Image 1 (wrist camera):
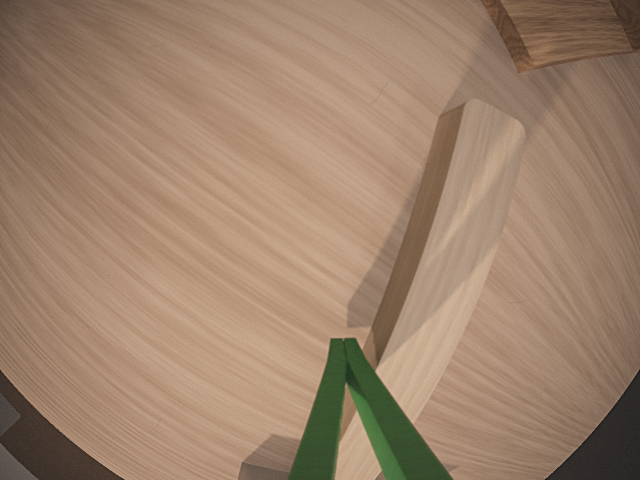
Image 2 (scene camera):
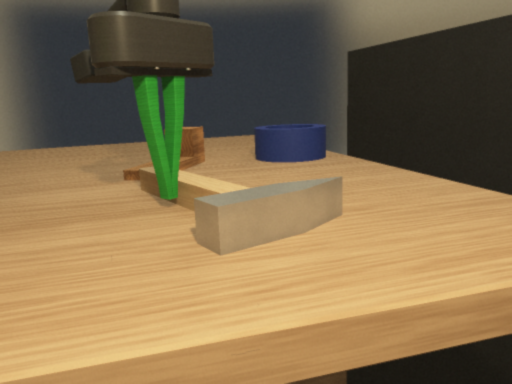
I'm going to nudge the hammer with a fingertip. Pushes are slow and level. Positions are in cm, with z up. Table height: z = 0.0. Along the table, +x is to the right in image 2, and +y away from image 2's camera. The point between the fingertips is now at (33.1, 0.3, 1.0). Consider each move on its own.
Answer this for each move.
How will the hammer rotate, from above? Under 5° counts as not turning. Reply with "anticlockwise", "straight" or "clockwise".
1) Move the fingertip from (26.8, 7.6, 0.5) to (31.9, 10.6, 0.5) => clockwise
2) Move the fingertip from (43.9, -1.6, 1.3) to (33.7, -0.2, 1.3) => anticlockwise
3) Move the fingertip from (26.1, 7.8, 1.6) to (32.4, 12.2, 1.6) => clockwise
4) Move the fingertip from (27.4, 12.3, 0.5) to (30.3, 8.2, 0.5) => straight
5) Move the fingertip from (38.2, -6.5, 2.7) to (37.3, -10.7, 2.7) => anticlockwise
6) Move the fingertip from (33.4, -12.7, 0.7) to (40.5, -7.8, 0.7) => straight
